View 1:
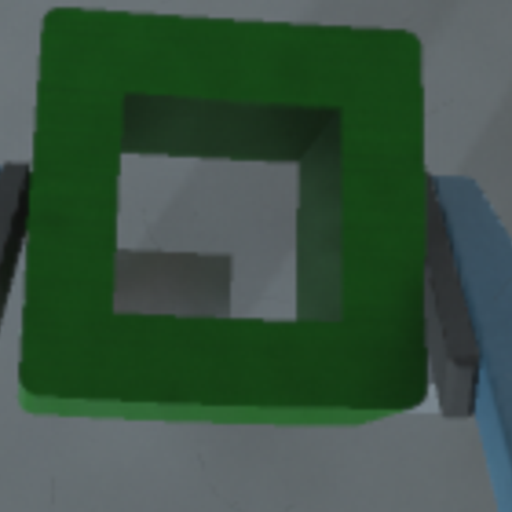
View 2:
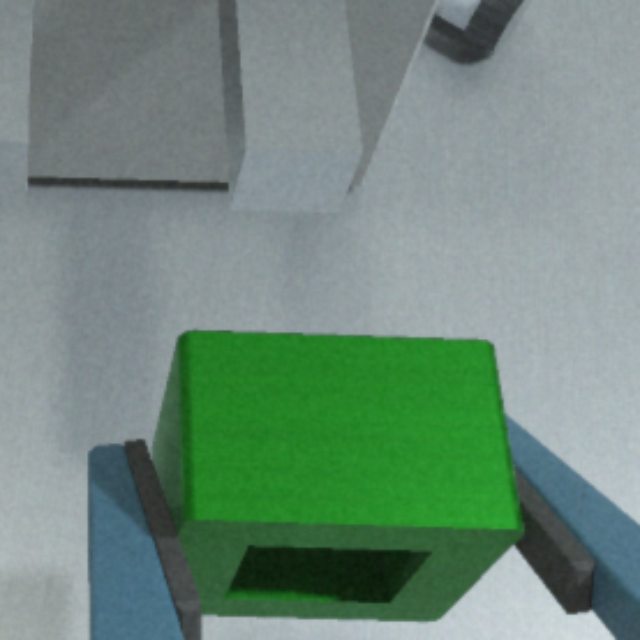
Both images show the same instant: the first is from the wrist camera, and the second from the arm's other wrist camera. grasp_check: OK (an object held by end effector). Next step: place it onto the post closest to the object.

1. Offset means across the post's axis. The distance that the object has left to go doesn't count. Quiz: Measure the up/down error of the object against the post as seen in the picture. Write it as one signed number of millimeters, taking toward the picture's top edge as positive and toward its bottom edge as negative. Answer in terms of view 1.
+1.4 mm

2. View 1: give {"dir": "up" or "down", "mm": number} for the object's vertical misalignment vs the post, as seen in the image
{"dir": "up", "mm": 1.4}
